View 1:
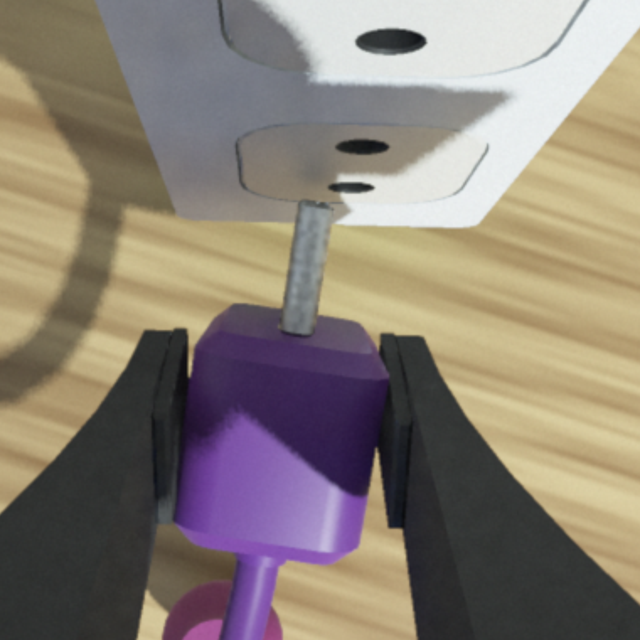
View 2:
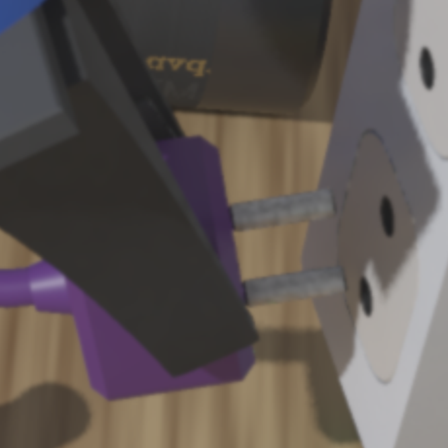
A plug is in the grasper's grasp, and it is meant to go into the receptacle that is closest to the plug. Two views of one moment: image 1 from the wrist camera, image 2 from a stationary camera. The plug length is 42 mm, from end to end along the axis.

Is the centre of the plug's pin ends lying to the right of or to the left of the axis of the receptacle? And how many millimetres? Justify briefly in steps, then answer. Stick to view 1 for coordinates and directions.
Tip at (315, 202), receptacle at (356, 168)
Gap along the axis ≈ 4.0 mm
Pushed straight in, it lands at (316, 170)
Its miss has a component of 40.0 px left
Scale that way ≈ 7.94 px/mm
Offset = 40.0 / 7.94 = 5.0 mm
Answer: left, 5.0 mm
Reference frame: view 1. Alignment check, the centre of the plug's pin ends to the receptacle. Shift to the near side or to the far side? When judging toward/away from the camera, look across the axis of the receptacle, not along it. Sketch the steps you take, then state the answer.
View 1: tip at (315, 202), receptacle at (356, 168)
View 2: tip at (340, 240), receptacle at (376, 257)
Let g be the gap along the axis, d the offset away from view 1's camera, and s the offset to the right in view 1
s ≈ -5.0 mm
In view 1 it looks 4.1 mm out along the axis: 0.97 g + 0.26 d = 4.1
In view 2 it looks -3.0 mm across the axis (down is positive): 0.65 d + 0.76 s = -3.0
Solving: g = 3.9 mm, d = 1.2 mm
Answer: near side
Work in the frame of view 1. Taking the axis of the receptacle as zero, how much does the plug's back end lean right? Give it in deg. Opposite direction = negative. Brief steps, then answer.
Tip at (315, 202)
30 mm back along its center line: (279, 431)
If it were straight, that would be at (311, 439)
The difference has a component of 33.4 px left
At about 7.78 px/mm, that's 33.4 / 7.78 = 4.3 mm
Its back end leans asin(4.3 / 30) = 8° that way, so its tip points right
Answer: -8
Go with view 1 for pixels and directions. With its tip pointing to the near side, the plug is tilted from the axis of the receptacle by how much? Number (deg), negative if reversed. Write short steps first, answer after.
If it were straight, the plug would be seen about 76° from end-on
It's seen about 91° from end-on
Its back end leans 91 - 76 = 15° to the far side, so its tip points to the near side
Answer: 15
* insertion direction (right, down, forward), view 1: [0.02, -1.00, 0.05]
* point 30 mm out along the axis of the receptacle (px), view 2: (185, 277)
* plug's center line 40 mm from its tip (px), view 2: (81, 281)
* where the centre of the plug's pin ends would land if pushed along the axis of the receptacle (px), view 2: (365, 238)
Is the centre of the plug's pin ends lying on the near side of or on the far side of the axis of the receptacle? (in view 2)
far side
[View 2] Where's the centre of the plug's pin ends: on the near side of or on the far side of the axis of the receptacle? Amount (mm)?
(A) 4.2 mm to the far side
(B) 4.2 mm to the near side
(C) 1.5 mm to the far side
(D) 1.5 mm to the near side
A
